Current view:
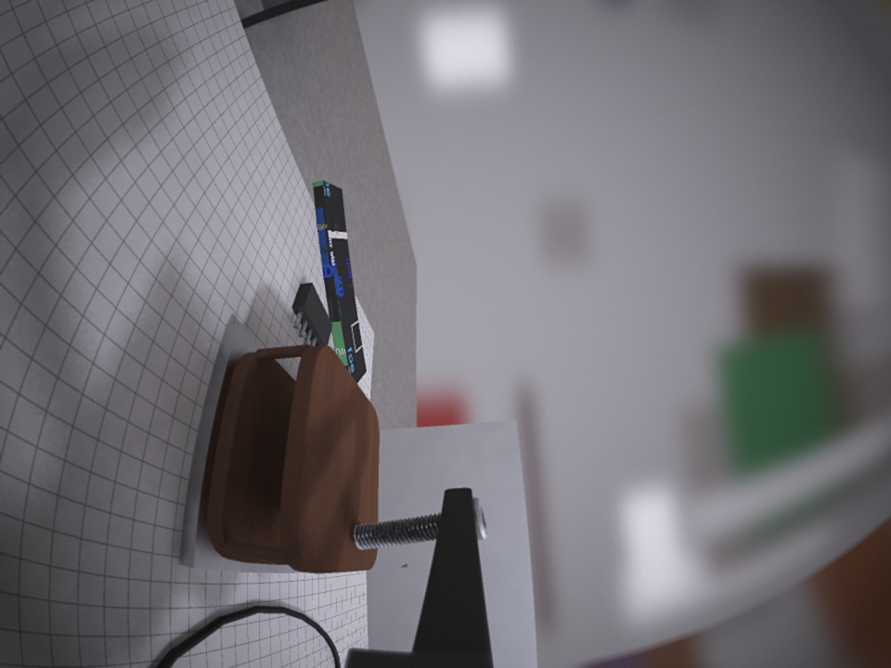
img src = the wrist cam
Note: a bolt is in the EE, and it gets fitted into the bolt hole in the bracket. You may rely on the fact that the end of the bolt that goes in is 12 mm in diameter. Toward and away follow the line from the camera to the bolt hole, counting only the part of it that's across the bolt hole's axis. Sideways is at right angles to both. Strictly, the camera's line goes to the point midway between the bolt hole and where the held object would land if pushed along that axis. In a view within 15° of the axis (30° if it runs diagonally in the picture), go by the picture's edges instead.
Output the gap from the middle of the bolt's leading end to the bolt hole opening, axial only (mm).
2.5
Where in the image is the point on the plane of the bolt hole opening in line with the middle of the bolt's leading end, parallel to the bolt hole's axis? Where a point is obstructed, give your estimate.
x=353, y=537
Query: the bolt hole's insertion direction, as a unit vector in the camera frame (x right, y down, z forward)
[-0.99, 0.09, 0.07]
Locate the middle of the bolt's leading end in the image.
x=358, y=537
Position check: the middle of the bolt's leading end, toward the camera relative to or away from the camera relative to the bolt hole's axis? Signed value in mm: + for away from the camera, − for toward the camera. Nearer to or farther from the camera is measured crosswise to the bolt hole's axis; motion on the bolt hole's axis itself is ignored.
-11.1
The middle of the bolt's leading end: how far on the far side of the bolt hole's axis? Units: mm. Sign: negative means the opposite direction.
-11.1
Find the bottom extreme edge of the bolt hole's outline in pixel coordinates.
x=361, y=544
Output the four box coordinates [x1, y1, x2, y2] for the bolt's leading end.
[352, 525, 364, 549]
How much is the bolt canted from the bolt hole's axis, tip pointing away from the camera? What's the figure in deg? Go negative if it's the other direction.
6
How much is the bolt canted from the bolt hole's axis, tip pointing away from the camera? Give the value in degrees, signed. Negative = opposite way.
6
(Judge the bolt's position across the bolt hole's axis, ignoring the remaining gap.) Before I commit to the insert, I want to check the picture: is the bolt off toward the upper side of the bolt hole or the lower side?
It's off toward the lower side in the picture.
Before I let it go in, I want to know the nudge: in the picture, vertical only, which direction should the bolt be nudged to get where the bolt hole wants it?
Up
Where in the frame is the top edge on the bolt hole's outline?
x=361, y=519
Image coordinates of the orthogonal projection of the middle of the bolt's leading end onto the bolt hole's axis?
x=366, y=532
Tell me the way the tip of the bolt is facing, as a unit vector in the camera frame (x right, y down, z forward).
[-0.96, 0.26, 0.09]
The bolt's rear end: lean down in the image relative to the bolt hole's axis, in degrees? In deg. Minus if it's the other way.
-8
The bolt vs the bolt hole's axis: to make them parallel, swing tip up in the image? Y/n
yes
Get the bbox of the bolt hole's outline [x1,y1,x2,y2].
[357, 519, 365, 544]
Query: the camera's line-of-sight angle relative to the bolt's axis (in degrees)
65
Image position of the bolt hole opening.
x=361, y=532
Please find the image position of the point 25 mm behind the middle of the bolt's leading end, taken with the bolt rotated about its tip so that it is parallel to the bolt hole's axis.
x=413, y=538
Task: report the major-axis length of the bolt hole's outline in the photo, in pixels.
25
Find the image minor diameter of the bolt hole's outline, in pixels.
8
